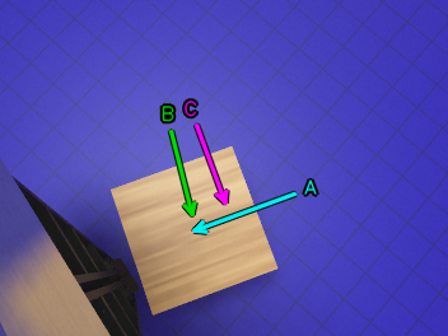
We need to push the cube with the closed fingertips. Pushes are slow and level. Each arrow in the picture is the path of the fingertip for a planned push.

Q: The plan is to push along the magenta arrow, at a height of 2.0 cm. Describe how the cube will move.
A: It slides, and turns clockwise by about 30° (seen from above).

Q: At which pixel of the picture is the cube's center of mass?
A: (195, 229)

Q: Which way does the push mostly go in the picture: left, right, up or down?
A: down
